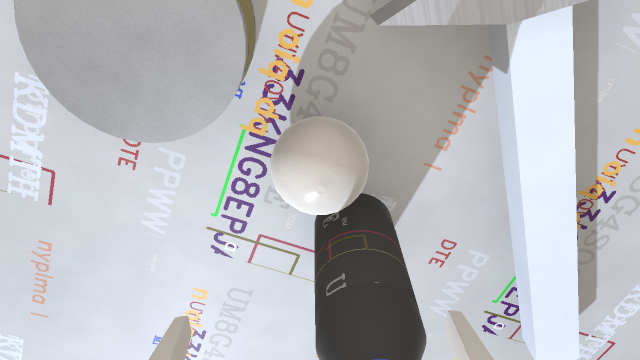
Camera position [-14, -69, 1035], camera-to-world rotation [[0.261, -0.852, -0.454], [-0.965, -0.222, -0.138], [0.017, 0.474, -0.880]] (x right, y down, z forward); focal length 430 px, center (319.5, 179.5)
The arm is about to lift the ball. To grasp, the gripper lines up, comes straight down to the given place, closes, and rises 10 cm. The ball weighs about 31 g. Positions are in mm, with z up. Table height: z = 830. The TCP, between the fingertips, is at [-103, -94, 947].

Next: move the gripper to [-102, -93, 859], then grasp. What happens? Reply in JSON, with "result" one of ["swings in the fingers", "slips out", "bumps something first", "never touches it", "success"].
{"result": "success"}

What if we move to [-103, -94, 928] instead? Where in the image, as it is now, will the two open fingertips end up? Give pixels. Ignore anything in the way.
[205, 276] and [429, 272]

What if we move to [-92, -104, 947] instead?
[232, 304] and [495, 299]
